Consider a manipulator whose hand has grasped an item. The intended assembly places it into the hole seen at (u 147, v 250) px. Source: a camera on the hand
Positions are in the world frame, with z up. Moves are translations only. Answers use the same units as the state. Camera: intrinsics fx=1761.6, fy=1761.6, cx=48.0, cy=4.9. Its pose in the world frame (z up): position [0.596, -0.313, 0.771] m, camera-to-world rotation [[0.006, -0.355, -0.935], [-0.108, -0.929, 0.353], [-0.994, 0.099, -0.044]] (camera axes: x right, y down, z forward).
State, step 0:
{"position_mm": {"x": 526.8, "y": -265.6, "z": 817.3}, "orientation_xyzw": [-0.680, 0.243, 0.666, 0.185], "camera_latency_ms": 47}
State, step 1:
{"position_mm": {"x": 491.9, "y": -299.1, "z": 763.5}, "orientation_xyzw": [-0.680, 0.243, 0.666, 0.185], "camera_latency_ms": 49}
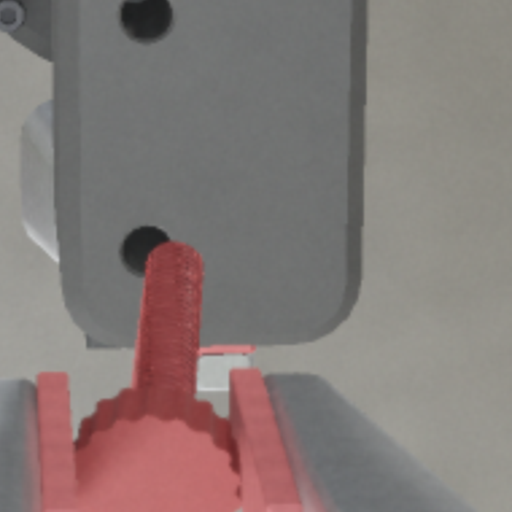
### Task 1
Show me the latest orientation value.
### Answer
[-0.680, 0.243, 0.666, 0.185]
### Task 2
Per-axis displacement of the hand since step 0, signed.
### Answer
{"x": -34.9, "y": -33.5, "z": -53.8}
